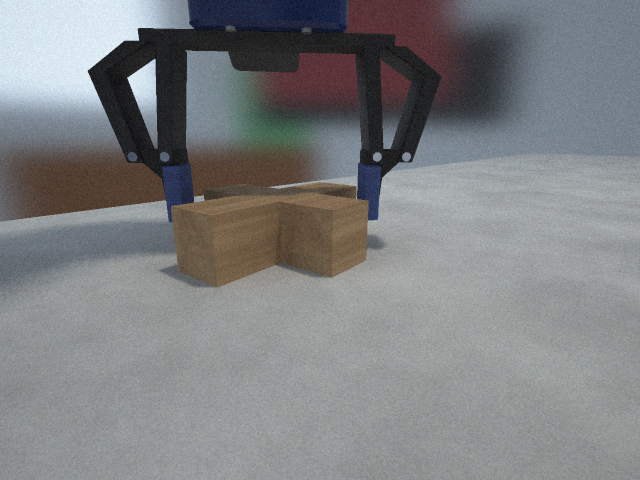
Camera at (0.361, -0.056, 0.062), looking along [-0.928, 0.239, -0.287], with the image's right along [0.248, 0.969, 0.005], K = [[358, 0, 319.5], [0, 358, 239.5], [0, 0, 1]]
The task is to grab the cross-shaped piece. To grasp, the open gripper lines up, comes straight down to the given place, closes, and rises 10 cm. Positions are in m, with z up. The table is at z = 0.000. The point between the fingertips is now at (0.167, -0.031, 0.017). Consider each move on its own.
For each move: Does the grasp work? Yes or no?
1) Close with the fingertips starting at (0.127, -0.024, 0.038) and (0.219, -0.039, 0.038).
No
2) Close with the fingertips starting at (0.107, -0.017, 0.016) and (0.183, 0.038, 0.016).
Yes
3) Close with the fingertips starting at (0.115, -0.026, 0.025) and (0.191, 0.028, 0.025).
Yes
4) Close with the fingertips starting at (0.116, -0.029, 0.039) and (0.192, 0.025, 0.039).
No
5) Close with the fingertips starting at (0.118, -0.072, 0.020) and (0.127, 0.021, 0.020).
No
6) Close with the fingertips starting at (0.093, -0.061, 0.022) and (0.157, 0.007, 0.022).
No
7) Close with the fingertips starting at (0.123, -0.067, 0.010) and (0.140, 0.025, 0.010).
No
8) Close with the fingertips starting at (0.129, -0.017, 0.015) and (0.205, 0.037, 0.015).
Yes
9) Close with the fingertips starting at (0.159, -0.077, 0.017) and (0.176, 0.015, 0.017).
Yes
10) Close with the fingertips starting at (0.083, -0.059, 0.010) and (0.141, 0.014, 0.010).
No
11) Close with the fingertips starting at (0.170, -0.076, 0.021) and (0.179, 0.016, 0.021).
Yes
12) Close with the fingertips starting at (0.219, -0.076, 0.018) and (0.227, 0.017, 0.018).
No
